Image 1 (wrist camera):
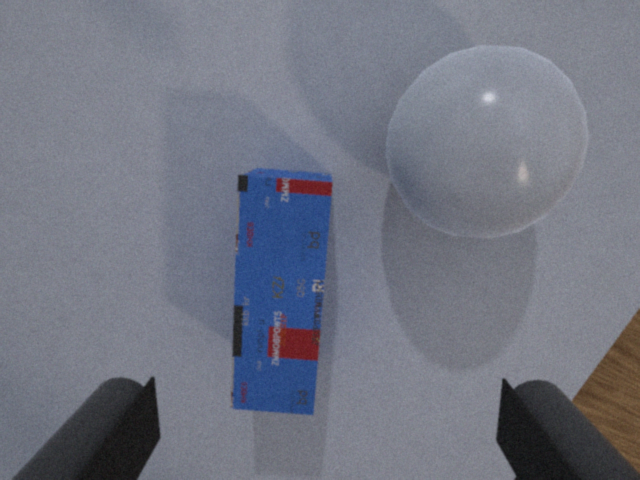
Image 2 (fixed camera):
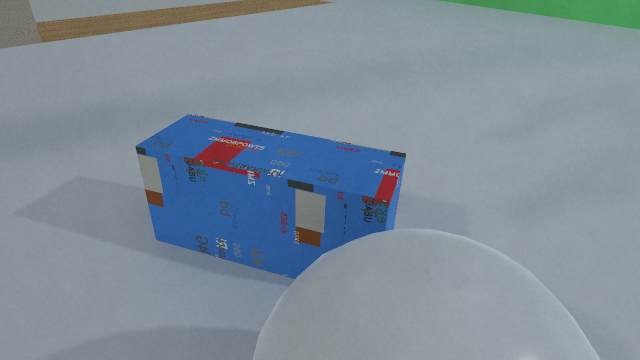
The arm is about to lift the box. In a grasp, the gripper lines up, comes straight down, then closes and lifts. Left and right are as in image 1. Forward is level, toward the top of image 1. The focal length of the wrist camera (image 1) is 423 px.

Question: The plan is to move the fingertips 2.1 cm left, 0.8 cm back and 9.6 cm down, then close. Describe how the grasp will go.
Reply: It's held firmly, and lifts cleanly.

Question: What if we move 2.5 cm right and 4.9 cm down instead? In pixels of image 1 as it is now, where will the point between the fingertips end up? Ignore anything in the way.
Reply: (405, 313)

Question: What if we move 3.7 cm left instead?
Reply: (144, 406)

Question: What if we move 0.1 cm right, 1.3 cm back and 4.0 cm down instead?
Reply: (330, 366)
